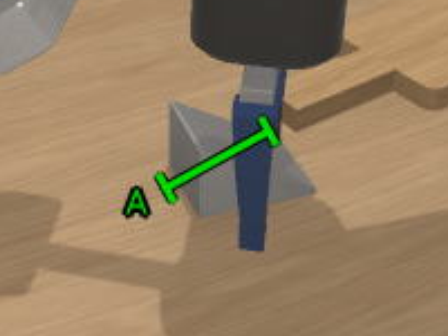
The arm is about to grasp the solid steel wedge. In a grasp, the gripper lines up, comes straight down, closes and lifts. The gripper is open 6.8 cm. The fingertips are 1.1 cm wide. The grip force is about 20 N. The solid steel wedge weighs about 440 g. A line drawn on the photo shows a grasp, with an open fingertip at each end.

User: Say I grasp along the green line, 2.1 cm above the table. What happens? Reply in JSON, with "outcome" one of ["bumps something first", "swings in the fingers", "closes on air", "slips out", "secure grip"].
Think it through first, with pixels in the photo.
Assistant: Open fingertips: (166, 188) and (268, 131)
Way in: clear.
The fingers overlap it by 1.7 cm from their tips.
They meet a corner or a slope.
That's too steep for friction to hold.
Answer: {"outcome": "slips out"}
